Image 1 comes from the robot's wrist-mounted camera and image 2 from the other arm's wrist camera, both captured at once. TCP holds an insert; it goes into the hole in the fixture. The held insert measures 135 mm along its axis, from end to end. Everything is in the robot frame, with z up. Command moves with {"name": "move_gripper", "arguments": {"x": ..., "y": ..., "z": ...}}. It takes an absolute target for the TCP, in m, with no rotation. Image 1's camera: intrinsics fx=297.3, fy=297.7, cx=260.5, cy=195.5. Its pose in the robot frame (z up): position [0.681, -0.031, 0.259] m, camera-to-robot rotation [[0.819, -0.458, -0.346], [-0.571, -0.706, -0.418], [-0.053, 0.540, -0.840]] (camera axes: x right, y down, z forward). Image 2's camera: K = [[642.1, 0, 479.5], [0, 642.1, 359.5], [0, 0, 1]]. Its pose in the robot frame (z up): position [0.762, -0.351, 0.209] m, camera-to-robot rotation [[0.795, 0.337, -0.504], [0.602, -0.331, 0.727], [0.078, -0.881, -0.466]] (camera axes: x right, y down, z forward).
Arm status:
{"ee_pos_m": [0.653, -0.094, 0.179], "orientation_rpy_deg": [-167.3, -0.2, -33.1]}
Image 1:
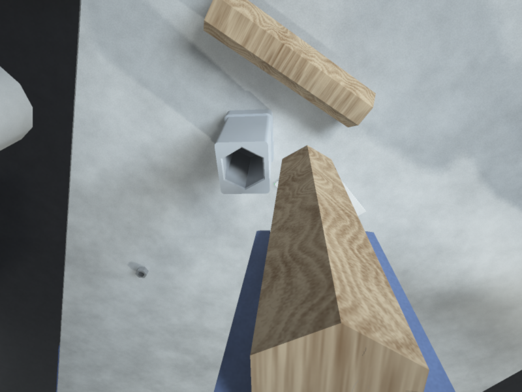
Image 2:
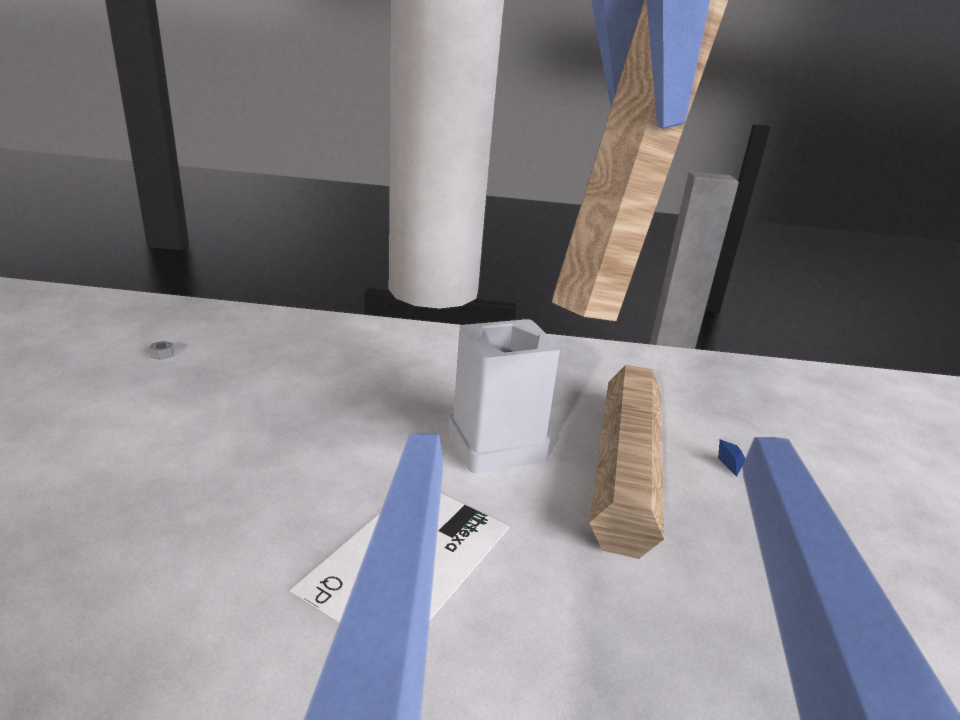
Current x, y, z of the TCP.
[0.653, -0.094, 0.179]
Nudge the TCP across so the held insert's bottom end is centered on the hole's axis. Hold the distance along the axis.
{"name": "move_gripper", "arguments": {"x": 0.610, "y": -0.084, "z": 0.179}}
